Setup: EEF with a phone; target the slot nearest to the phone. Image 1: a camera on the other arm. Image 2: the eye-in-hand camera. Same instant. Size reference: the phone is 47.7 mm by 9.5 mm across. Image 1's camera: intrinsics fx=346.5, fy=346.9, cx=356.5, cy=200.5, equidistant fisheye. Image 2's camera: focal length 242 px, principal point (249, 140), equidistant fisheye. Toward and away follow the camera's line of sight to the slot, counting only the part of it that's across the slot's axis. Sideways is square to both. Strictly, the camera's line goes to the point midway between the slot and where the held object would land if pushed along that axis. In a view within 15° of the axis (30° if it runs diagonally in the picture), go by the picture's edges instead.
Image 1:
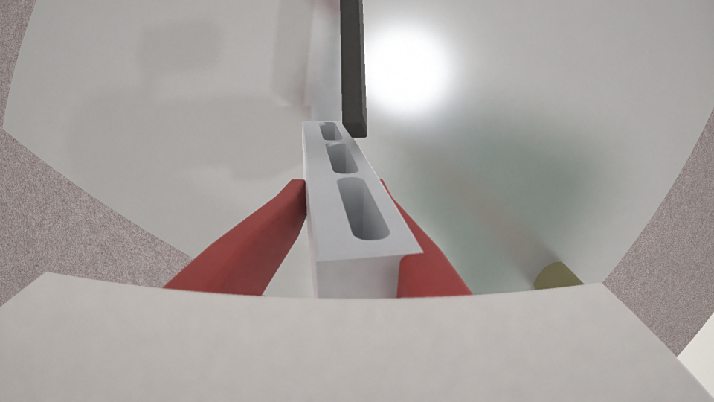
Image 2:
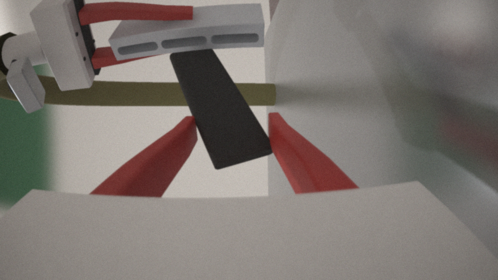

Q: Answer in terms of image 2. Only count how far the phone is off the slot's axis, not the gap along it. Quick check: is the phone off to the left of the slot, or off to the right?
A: It's off to the right.
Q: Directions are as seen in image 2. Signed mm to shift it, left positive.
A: 12 mm
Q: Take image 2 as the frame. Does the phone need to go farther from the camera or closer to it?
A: Closer to the camera, by 5 mm.
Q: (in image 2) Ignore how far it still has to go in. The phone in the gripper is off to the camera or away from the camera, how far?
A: Away from the camera, 5 mm.
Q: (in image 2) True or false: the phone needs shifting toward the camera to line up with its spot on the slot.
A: True
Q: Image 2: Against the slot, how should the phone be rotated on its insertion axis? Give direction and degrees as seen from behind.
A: Anticlockwise 14.3°
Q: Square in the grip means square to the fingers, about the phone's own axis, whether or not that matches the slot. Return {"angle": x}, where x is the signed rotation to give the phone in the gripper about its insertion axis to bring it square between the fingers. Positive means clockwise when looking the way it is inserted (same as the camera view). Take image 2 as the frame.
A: {"angle": -14.5}
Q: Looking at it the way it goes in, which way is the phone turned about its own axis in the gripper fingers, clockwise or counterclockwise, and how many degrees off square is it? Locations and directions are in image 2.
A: 14.5° clockwise
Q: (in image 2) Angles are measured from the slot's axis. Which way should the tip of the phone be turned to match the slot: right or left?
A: Right
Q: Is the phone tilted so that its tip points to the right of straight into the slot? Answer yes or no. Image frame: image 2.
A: no
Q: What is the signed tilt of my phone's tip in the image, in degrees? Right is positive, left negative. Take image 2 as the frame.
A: -21.8°
